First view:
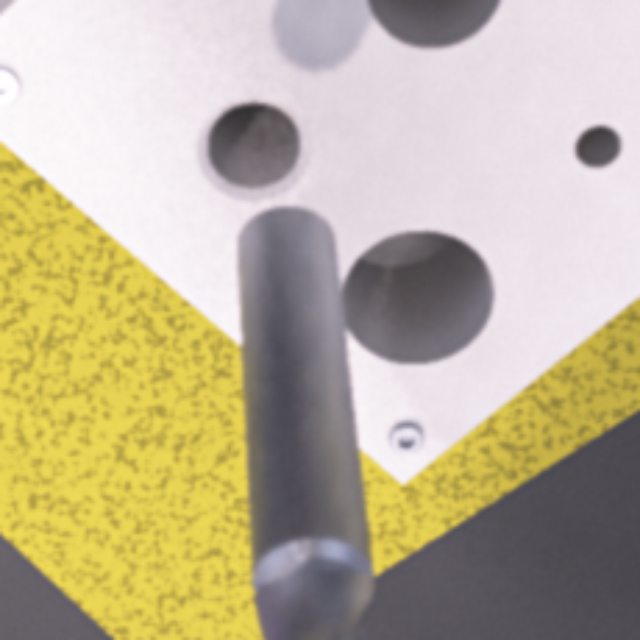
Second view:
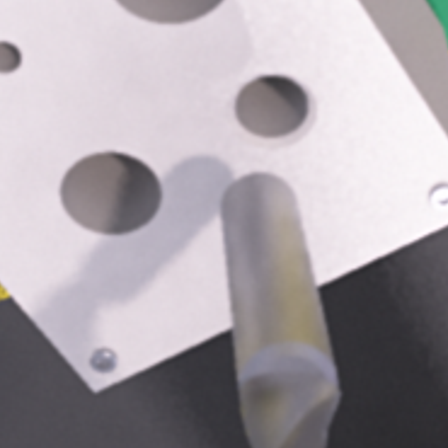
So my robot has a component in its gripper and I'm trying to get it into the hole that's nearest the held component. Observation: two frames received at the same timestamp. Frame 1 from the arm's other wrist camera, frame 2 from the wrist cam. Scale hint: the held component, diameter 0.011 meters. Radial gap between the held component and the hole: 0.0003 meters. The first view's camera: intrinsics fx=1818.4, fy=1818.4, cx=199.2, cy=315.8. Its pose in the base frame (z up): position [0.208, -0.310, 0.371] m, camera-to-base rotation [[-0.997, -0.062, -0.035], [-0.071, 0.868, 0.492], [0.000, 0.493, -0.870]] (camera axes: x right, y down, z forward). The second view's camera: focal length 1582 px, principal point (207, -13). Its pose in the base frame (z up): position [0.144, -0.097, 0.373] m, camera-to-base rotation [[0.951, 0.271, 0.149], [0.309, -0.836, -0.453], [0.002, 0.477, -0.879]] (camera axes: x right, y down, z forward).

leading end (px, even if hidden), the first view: (285, 238)
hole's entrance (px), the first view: (254, 150)
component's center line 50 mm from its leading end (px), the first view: (314, 594)
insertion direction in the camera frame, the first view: [0.00, -0.49, 0.87]
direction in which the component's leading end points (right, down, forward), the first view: [-0.02, -0.67, 0.75]
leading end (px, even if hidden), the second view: (258, 205)
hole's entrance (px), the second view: (272, 111)
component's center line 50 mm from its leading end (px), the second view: (289, 394)
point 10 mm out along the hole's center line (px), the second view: (274, 148)
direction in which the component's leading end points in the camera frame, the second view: [-0.04, -0.28, 0.96]
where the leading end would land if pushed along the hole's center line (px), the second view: (253, 109)
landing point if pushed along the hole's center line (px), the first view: (277, 147)

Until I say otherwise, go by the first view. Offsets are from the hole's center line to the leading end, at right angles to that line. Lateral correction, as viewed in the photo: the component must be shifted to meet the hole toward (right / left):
Left

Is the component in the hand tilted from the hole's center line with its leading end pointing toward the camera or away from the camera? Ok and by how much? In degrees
toward, 12 degrees

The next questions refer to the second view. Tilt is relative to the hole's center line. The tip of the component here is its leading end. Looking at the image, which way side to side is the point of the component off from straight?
Left

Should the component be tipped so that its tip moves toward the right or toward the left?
Its tip should move toward the right.
